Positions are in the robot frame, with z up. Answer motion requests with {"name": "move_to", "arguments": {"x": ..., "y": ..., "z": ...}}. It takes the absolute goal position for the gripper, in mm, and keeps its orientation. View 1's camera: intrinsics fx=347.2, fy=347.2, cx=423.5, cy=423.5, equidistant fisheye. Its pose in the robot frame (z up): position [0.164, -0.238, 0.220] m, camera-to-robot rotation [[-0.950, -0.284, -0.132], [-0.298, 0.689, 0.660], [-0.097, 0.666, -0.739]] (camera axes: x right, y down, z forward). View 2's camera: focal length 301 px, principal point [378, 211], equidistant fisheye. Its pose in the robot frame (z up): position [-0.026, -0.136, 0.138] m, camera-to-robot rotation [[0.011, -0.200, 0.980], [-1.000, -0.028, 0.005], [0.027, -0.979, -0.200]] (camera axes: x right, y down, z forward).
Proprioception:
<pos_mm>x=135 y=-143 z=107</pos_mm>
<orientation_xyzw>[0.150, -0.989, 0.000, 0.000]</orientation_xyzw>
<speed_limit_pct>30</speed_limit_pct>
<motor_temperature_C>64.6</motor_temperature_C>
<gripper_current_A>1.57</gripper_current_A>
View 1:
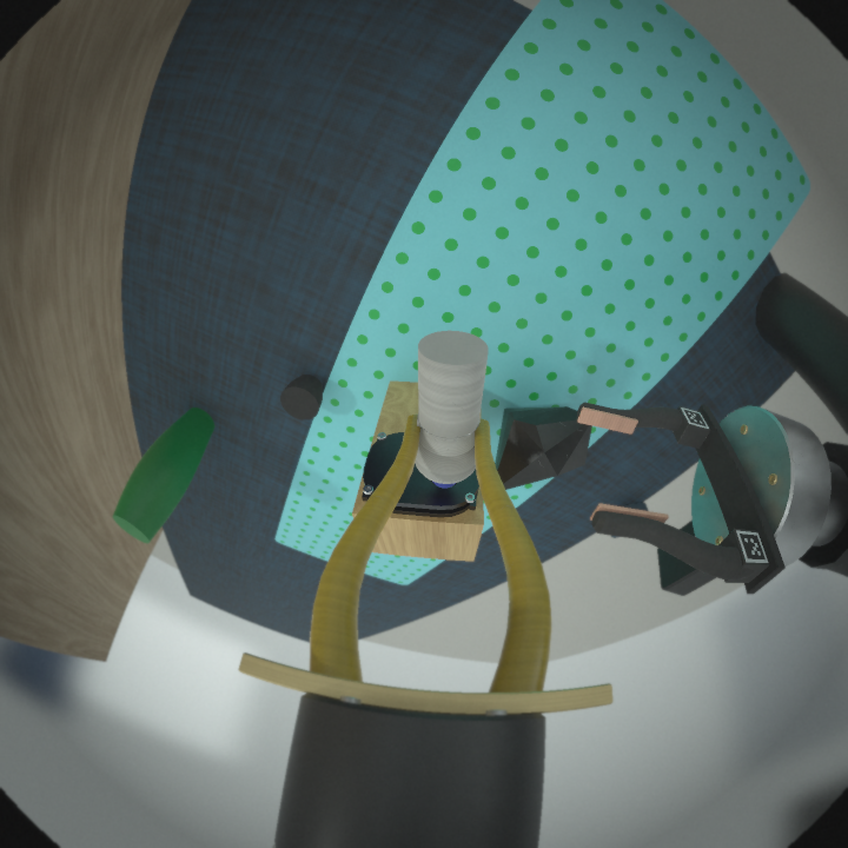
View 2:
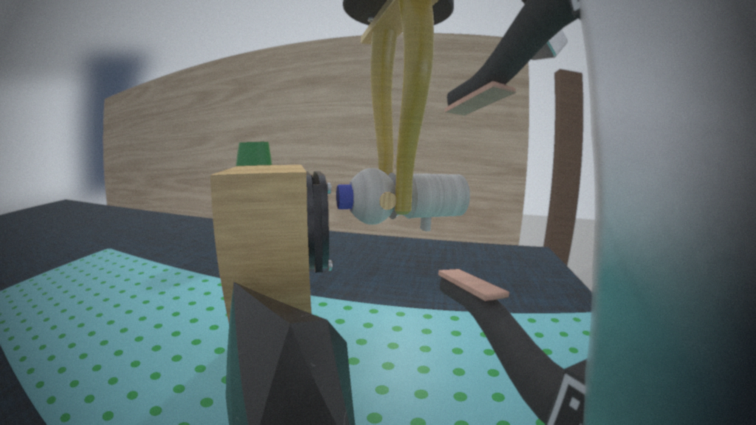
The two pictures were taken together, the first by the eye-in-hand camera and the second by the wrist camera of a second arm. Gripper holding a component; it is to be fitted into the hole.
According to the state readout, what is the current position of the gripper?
x=135 y=-143 z=107
